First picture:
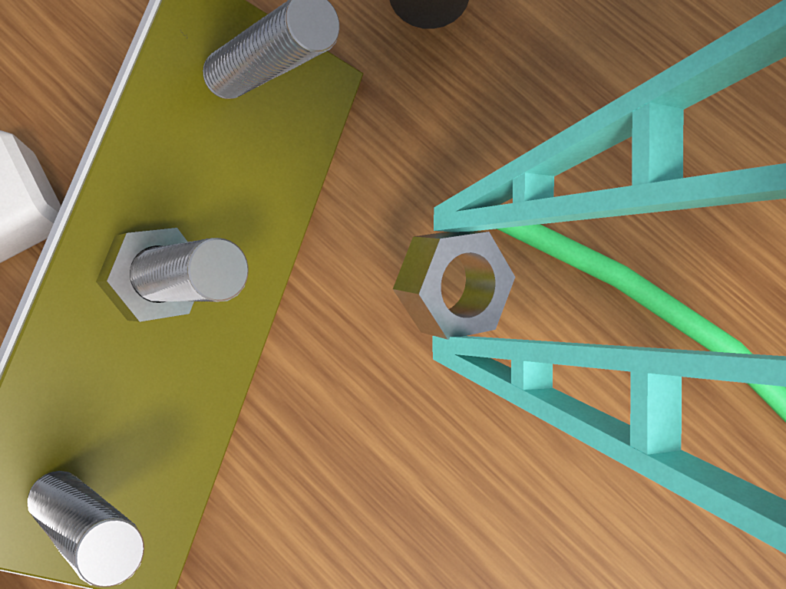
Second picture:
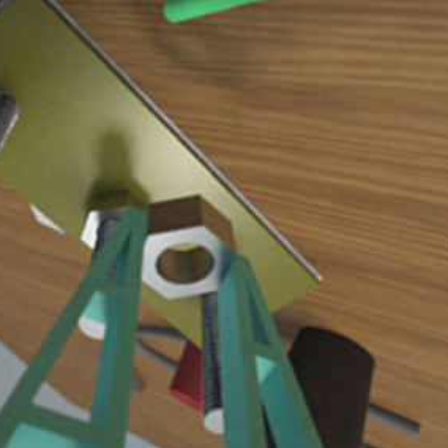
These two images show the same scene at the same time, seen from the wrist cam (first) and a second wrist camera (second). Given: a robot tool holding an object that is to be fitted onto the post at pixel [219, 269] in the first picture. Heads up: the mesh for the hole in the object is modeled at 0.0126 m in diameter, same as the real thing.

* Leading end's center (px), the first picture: (439, 280)
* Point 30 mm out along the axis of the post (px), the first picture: (290, 264)
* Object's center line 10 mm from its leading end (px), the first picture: (468, 285)
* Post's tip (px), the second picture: (99, 323)
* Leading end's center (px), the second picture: (182, 229)
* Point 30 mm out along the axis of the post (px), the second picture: (81, 429)
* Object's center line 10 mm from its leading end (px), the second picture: (184, 263)
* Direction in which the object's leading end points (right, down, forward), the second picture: [-0.07, -0.55, 0.83]
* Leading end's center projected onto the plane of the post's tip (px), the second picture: (182, 208)
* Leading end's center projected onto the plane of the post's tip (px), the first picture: (417, 281)

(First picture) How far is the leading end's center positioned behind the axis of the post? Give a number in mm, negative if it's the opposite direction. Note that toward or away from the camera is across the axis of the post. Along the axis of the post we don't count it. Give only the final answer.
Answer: +43

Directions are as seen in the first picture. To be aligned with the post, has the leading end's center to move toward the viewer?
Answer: Yes

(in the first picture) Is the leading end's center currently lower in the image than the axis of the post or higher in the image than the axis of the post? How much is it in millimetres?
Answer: 4 mm lower

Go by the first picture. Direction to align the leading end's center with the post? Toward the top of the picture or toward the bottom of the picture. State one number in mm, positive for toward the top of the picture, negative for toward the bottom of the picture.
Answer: +4

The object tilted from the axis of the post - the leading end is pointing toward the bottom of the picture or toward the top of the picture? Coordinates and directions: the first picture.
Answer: Up
